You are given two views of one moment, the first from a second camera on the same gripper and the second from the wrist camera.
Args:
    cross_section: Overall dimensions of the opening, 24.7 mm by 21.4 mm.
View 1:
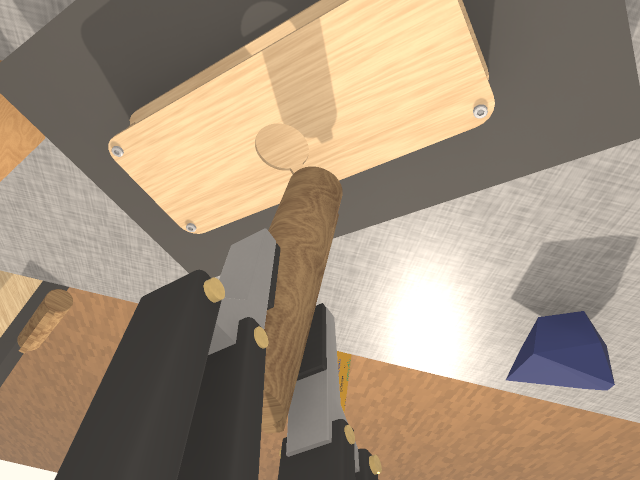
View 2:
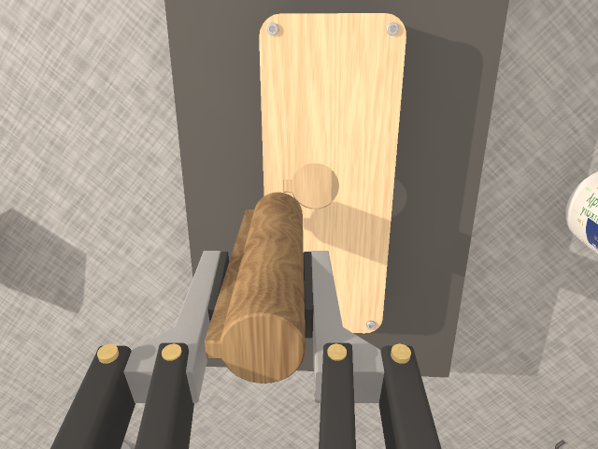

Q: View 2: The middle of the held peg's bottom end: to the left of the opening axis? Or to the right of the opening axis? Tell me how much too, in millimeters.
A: Left, 12.9 mm
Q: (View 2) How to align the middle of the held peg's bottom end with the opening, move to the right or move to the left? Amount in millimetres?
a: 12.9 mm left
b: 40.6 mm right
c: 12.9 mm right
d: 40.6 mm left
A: c
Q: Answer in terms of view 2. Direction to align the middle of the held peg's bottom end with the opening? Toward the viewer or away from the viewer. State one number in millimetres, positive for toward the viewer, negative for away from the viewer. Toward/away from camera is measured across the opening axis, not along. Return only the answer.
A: 11.6
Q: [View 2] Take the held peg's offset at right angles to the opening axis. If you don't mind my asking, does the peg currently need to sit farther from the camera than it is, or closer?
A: closer
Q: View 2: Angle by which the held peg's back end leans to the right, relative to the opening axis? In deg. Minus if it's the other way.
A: 3.8
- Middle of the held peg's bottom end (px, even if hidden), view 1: [315, 189]
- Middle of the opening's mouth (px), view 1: [281, 147]
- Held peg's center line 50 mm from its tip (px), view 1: [283, 284]
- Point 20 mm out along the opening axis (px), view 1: [270, 178]
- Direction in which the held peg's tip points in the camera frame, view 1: [0.18, -0.64, 0.74]
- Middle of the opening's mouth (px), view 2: [314, 186]
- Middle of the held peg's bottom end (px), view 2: [278, 214]
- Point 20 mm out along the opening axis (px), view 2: [313, 201]
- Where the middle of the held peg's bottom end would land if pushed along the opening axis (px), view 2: [281, 204]
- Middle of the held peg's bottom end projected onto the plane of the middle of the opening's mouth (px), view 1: [320, 169]
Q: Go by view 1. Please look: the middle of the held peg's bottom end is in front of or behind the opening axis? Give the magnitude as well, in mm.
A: Behind, 3.8 mm
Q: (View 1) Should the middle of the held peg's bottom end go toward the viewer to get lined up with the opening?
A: Yes
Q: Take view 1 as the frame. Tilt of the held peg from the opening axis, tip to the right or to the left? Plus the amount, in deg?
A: Right, 2.7 degrees
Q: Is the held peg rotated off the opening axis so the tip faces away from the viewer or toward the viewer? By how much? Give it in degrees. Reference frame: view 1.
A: Away, 2.7 degrees
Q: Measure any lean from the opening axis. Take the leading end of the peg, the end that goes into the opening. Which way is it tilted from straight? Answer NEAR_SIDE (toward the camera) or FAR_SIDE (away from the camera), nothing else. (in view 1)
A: FAR_SIDE
